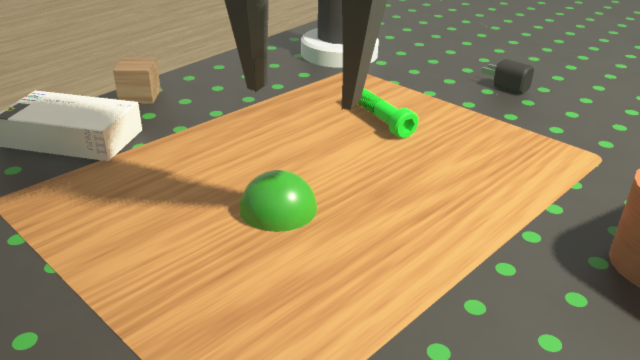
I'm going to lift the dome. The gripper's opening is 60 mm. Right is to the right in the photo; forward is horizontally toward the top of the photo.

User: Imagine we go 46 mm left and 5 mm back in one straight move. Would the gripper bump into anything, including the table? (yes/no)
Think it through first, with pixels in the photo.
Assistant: Path of the gripper's tip: (303, 96) to (230, 98)
Height above the table: 83 mm to 83 mm
Nothing is in the way.
Answer: no
